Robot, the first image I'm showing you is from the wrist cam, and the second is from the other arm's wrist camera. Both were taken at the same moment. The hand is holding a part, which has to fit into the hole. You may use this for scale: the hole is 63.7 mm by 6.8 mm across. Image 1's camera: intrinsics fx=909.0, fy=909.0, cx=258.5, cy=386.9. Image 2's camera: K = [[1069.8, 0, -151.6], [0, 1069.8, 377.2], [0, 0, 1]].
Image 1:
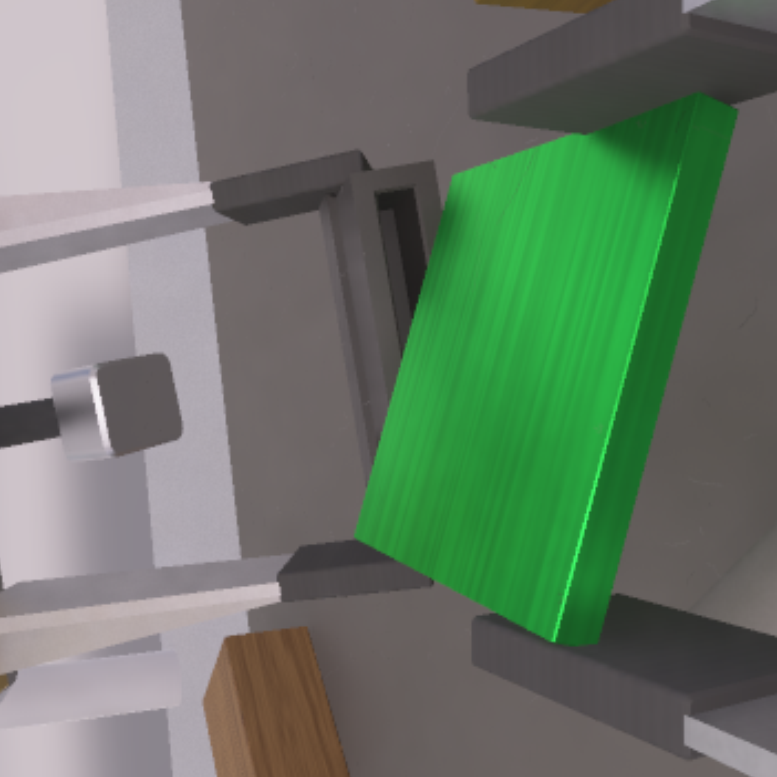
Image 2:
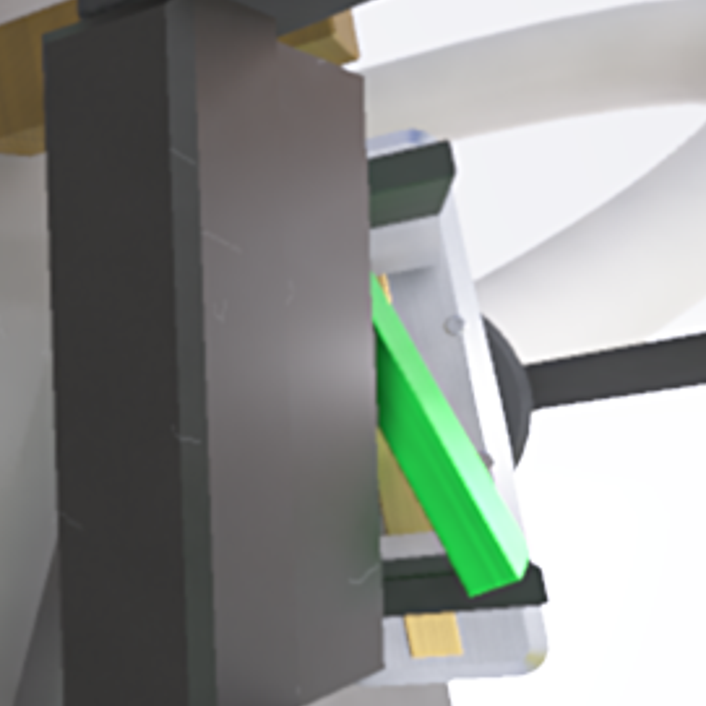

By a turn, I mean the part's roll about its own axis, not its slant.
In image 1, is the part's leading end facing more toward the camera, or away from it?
Away

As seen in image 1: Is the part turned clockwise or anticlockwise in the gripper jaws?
Clockwise

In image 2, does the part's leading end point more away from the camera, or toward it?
Toward
